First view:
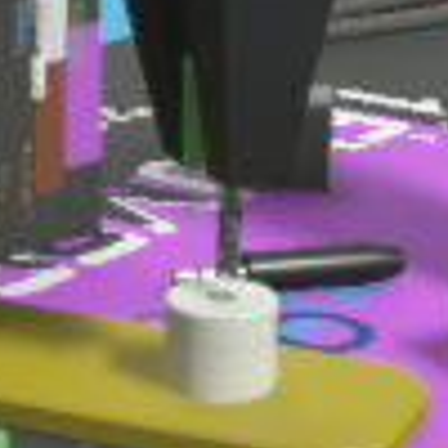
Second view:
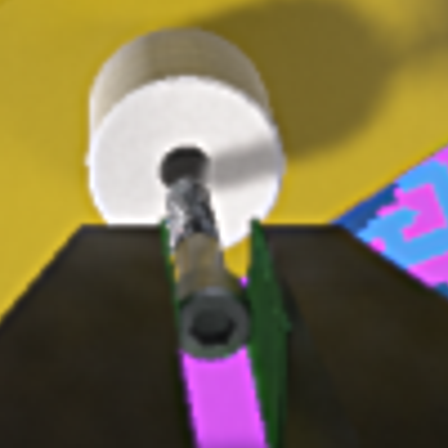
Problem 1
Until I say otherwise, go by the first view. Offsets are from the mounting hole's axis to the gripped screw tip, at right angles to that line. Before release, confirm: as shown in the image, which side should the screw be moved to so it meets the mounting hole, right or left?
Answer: Left

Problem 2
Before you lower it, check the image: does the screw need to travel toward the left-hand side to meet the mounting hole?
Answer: Yes
